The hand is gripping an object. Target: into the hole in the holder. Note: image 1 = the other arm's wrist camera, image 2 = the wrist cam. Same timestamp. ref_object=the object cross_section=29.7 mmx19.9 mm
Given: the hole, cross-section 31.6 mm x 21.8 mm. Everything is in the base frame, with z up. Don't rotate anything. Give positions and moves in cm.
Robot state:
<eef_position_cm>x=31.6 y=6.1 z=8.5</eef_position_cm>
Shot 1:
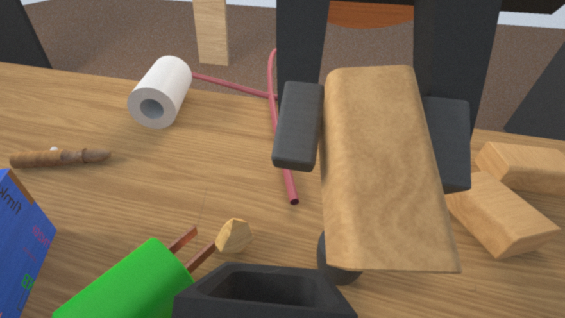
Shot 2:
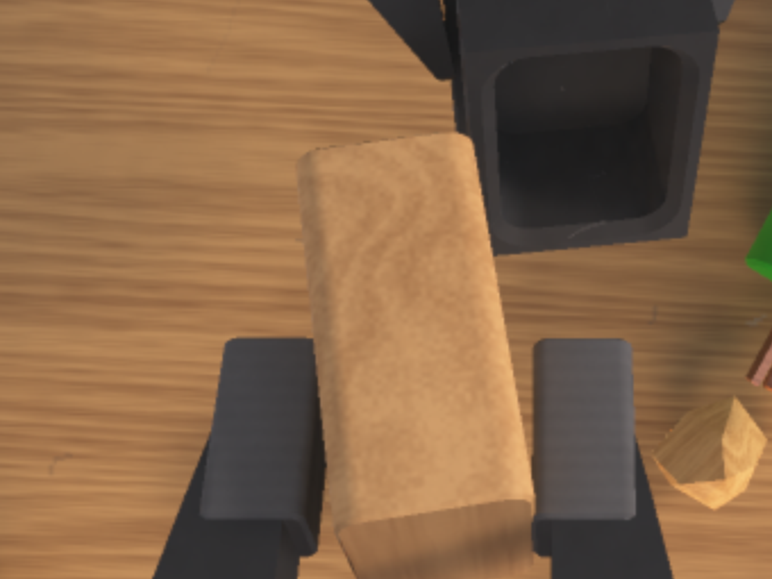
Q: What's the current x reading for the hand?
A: 31.6 cm
